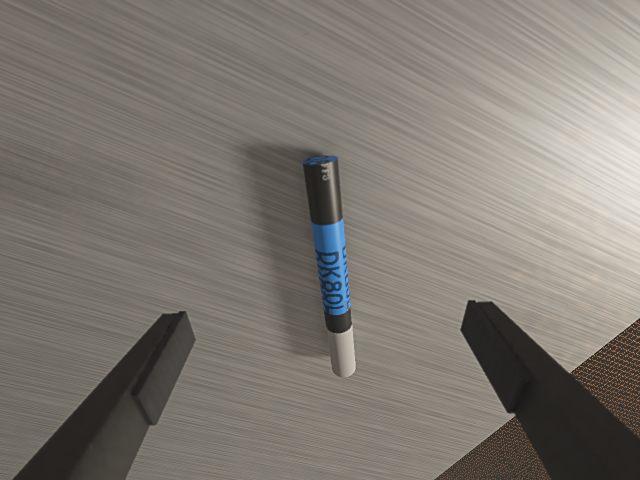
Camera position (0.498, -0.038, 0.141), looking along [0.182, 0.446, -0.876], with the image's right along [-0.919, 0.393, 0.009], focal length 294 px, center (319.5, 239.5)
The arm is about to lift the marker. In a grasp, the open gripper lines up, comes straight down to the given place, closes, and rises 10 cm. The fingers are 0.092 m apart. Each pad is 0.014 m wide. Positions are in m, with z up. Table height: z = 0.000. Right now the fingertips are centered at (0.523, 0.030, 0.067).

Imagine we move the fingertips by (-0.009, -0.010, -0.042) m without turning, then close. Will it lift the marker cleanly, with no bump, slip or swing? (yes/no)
no

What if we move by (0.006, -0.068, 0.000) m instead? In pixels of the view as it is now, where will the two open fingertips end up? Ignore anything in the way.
(5, 143) and (386, 126)

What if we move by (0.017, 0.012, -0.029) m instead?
(198, 307) and (401, 300)

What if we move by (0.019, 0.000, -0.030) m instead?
(181, 287) and (389, 279)
